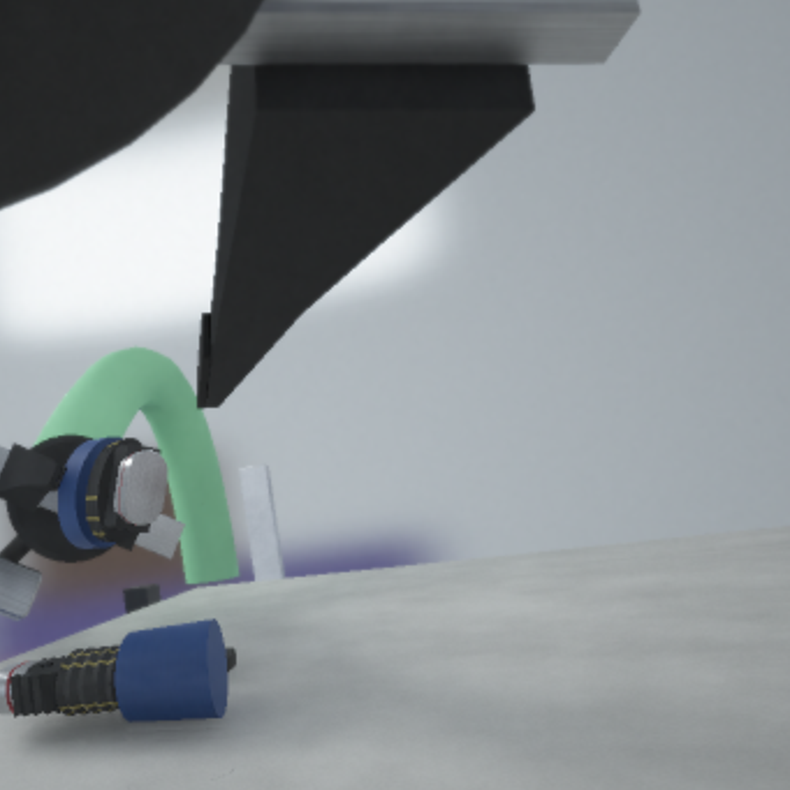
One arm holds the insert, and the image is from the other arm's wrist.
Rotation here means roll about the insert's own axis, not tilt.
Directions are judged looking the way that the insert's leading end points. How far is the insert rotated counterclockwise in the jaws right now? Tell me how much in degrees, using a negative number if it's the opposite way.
-13.5
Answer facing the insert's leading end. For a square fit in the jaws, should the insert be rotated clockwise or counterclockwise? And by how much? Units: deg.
clockwise, 13.5 degrees
